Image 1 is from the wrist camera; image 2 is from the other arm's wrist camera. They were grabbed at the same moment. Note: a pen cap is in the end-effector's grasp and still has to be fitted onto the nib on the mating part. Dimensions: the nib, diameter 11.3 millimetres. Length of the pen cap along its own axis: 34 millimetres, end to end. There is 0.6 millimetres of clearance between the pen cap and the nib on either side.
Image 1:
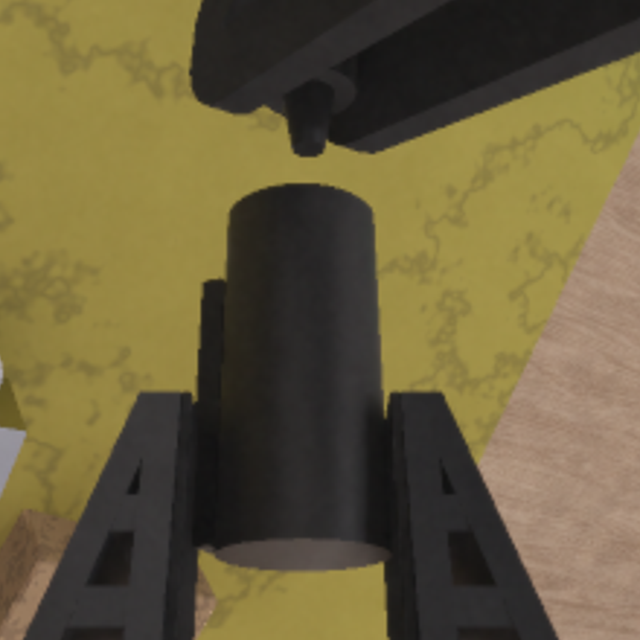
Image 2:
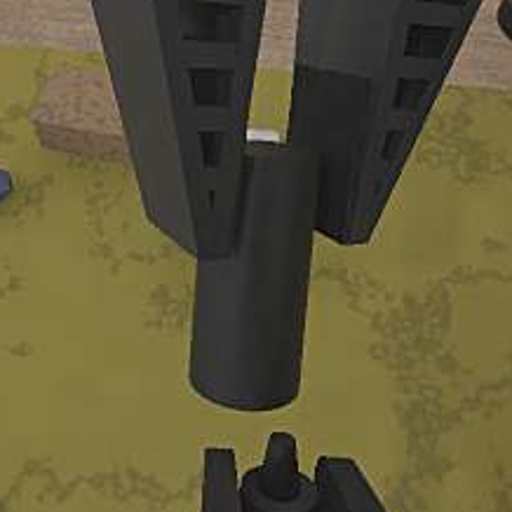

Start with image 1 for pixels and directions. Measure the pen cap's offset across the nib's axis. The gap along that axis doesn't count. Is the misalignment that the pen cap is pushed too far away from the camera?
Yes

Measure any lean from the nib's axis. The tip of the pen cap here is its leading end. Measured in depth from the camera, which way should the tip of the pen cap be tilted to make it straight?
Toward the camera

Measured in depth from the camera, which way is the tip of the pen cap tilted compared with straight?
Away from the camera

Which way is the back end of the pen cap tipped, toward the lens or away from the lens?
Toward the lens

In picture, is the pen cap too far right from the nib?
No
